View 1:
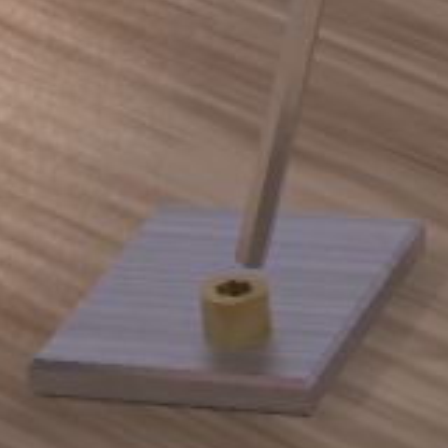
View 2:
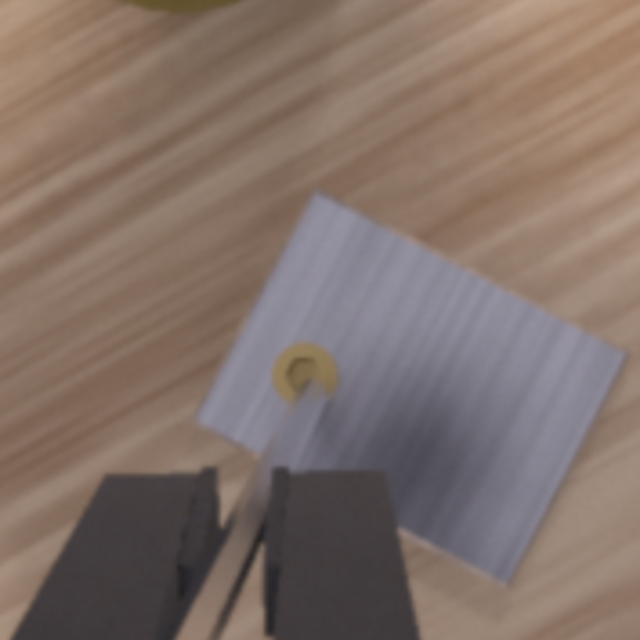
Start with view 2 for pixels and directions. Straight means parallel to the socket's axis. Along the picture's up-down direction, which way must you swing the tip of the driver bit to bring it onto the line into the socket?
Downward
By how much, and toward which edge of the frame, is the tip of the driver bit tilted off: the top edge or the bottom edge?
15.7° toward the top edge
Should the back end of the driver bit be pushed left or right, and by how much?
Right, 2.6°
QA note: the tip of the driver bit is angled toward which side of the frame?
Right
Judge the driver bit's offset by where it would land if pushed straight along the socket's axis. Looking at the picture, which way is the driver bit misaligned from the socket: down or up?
Down
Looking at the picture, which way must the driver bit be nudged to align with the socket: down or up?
Up
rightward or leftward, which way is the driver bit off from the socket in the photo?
rightward
